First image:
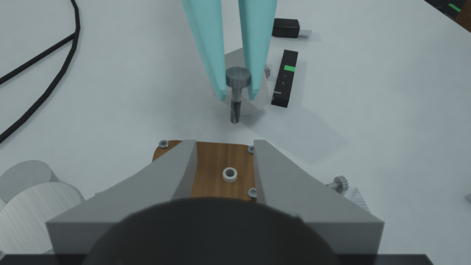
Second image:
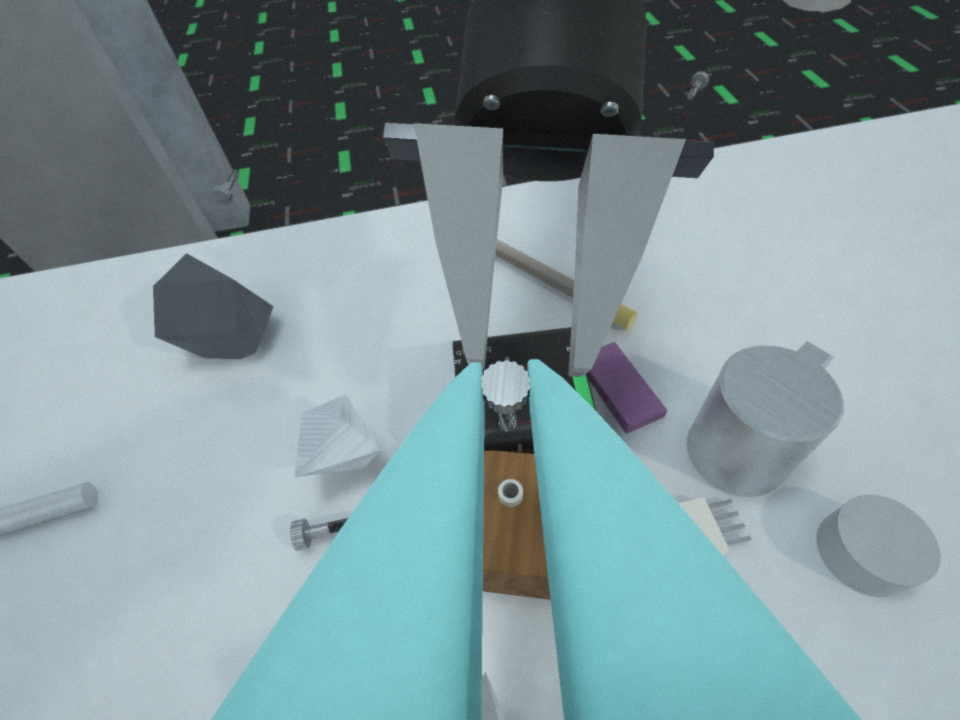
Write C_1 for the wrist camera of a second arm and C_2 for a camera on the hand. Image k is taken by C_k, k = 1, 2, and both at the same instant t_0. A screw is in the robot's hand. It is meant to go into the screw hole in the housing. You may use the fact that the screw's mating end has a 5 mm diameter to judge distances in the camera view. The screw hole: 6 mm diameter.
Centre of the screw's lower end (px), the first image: (234, 121)
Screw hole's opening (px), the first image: (230, 172)
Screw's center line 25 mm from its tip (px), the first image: (237, 78)
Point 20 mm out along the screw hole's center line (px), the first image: (231, 154)
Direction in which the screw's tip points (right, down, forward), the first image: [-0.05, 0.76, 0.65]
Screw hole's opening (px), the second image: (510, 490)
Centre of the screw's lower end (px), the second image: (507, 423)
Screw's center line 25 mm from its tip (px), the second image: (505, 387)
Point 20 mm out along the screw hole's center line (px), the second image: (509, 466)
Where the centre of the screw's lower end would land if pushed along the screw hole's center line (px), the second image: (511, 490)
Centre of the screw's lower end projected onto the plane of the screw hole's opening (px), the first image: (229, 172)

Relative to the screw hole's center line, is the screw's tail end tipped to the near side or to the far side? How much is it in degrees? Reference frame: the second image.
Near side, 9°

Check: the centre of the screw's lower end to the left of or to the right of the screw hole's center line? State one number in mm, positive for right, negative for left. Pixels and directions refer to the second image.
0.3
